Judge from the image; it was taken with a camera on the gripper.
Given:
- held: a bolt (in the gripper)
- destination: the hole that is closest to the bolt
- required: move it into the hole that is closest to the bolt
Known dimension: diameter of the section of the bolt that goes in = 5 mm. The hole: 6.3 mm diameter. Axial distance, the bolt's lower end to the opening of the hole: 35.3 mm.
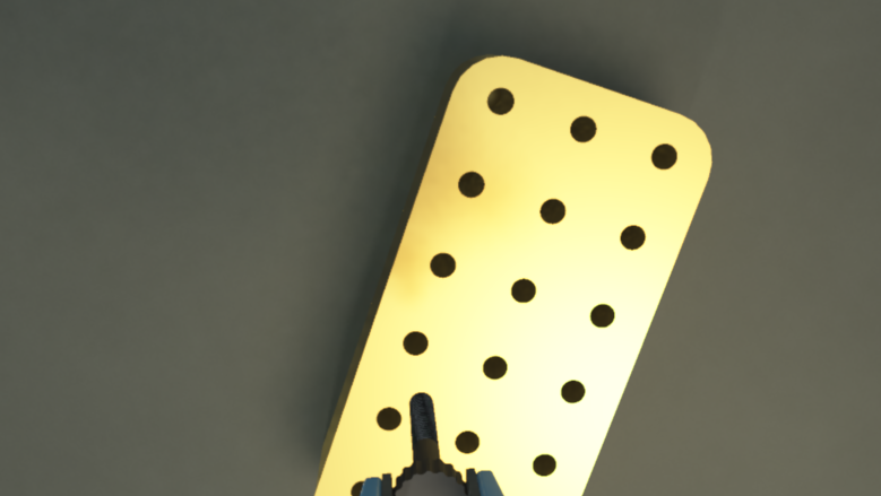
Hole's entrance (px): (415, 343)
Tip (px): (421, 402)
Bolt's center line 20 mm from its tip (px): (425, 451)
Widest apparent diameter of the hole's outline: 26 px
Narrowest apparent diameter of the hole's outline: 25 px
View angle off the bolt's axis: 24.6°
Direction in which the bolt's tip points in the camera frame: [-0.04, -0.18, 0.98]
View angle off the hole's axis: 20.6°
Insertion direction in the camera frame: [-0.04, -0.18, 0.98]
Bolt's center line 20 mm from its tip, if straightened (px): (425, 451)
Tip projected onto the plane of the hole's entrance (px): (415, 340)
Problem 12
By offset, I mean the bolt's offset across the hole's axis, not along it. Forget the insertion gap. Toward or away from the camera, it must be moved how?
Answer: Away from the camera
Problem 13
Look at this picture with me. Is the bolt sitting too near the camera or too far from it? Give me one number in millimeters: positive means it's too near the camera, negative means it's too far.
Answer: +0.8 mm
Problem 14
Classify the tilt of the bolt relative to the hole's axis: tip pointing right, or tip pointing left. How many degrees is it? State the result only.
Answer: 0.0°
